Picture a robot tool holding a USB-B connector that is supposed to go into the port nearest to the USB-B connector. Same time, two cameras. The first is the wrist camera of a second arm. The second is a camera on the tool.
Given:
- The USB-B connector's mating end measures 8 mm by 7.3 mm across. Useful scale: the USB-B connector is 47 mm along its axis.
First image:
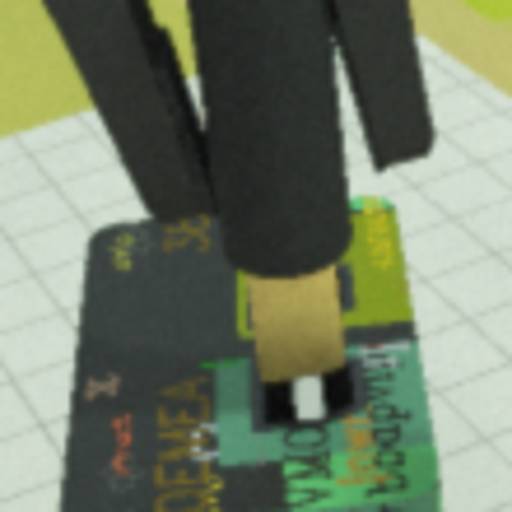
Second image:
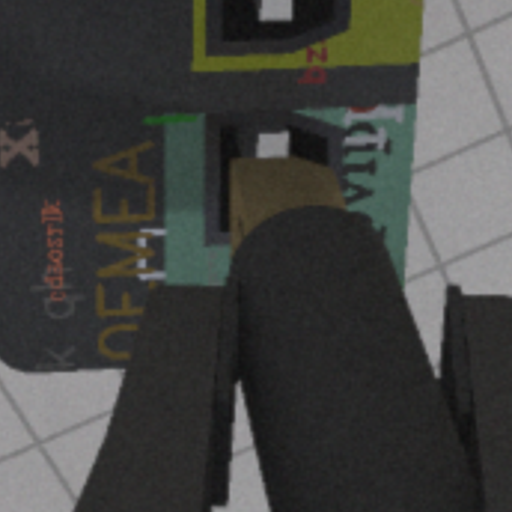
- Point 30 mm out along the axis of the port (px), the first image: x=270, y=89
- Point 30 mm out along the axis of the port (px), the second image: x=344, y=409
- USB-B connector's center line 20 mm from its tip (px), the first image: x=277, y=154
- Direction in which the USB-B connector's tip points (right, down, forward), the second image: [-0.15, -0.56, 0.82]
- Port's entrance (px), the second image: x=273, y=177
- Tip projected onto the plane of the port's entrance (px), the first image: x=306, y=389
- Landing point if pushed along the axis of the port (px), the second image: x=272, y=177
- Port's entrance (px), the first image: x=307, y=388
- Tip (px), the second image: x=280, y=204
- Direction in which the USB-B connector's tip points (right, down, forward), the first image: [0.11, 0.85, 0.51]
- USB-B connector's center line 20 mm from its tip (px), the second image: x=326, y=357
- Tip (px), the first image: x=302, y=352
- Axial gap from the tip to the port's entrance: 4.0 mm
